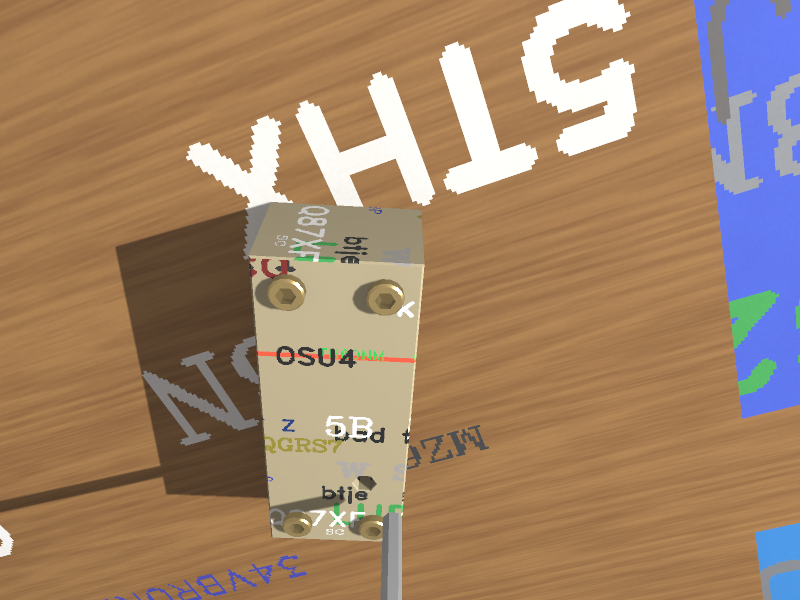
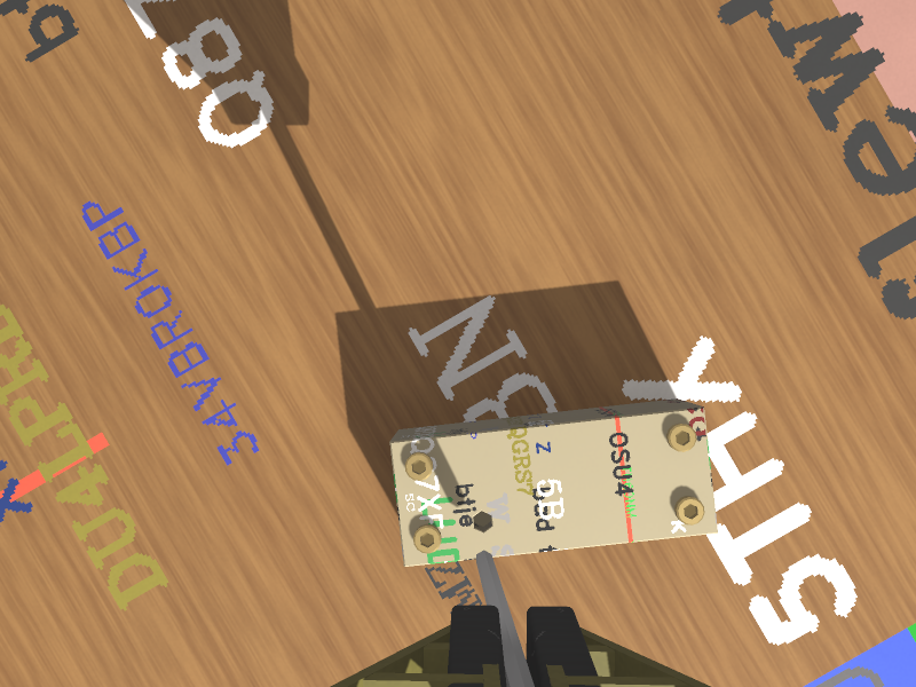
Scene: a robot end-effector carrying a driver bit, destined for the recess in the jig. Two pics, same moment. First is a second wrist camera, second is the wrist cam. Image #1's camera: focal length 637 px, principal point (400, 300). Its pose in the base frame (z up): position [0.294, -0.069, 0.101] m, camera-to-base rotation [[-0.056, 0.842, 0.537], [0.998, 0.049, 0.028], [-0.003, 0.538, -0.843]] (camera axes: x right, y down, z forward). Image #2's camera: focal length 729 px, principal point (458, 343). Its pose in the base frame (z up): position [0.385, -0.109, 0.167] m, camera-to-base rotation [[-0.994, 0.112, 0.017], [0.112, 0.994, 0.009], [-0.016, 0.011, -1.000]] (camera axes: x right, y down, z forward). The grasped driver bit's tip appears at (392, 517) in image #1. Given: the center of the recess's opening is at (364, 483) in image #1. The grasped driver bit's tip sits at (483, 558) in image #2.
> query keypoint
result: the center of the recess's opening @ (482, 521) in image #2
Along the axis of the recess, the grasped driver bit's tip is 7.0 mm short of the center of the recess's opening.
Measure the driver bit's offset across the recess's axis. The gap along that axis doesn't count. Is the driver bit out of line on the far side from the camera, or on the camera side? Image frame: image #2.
On the far side from the camera, 5.4 mm.
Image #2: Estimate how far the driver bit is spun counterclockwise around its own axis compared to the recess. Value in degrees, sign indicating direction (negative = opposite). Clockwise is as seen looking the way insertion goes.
-7
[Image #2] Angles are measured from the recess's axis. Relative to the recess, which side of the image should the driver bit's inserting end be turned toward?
Right
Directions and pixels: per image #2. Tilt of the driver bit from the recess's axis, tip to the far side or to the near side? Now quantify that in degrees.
0°
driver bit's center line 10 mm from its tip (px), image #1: (391, 565)
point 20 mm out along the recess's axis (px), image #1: (358, 581)
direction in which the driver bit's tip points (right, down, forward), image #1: [0.00, -0.48, 0.88]
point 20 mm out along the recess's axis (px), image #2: (484, 550)
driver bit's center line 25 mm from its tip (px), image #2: (497, 604)
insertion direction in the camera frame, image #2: [0.02, -0.01, 1.00]
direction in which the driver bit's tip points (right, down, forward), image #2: [-0.05, 0.00, 1.00]
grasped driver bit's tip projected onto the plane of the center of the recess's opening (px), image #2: (483, 547)
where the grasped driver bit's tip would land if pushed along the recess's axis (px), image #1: (392, 486)
